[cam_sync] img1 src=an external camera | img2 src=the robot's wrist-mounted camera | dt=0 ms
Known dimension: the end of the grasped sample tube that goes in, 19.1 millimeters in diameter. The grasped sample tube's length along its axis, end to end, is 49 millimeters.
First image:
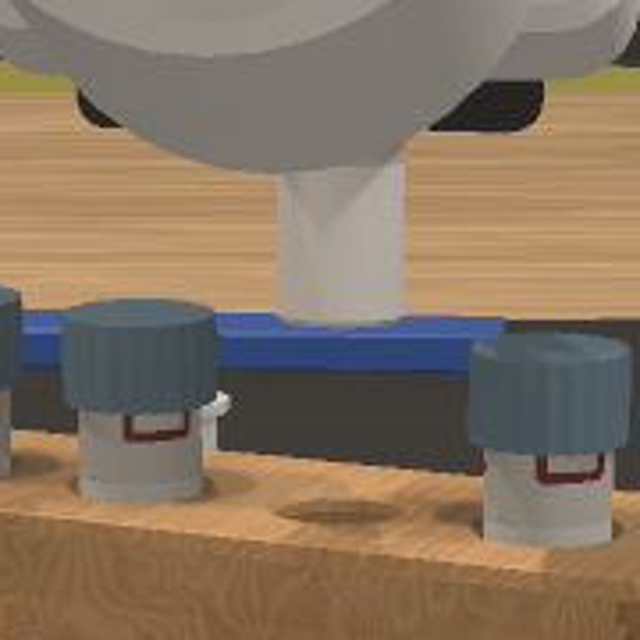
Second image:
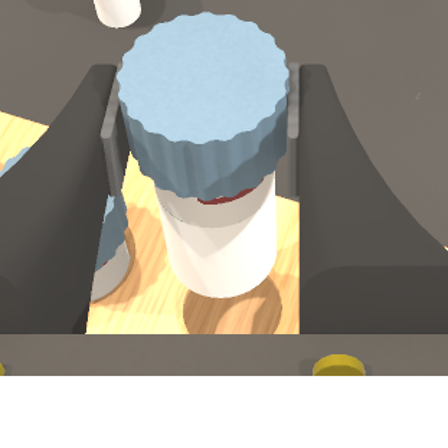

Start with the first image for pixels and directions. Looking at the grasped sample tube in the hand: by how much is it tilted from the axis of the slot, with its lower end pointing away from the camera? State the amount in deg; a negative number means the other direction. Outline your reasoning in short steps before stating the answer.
If it were straight, the grasped sample tube would be seen about 79° from end-on
It's seen about 83° from end-on
Its back end leans 83 - 79 = 4° away from the camera, so its lower end points toward the camera
So: -4
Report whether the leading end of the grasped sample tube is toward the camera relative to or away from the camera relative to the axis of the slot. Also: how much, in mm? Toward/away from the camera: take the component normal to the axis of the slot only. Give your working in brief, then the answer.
The first image: lower end at (339, 321), slot at (339, 505)
The second image: lower end at (223, 251), slot at (232, 305)
Let g be the gap along the axis, d the offset away from the first image's camera, and s the offset to the right in the first image
s ≈ -0.1 mm
In the first image it looks 27.7 mm out along the axis: 0.97 g + 0.24 d = 27.7
In the second image it looks 9.4 mm out along the axis: 0.39 g + 0.92 d - 0.08 s = 9.4
Solving: g = 29.1 mm, d = -2.1 mm
So: 2.1 mm toward
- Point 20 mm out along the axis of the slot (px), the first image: (339, 377)
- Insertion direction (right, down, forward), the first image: [0.01, 0.96, 0.28]
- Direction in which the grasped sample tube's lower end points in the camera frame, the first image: [0.00, 0.98, 0.21]
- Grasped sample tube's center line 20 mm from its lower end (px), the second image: (216, 189)
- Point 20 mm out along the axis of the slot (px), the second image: (226, 263)
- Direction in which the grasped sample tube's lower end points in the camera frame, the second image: [0.00, 0.62, 0.78]
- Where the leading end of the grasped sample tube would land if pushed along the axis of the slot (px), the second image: (232, 314)
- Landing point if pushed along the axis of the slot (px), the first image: (338, 509)
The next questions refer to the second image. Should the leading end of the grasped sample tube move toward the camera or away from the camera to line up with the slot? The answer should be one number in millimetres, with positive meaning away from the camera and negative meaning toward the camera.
2.0
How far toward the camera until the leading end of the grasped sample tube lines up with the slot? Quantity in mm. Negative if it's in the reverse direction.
-2.0
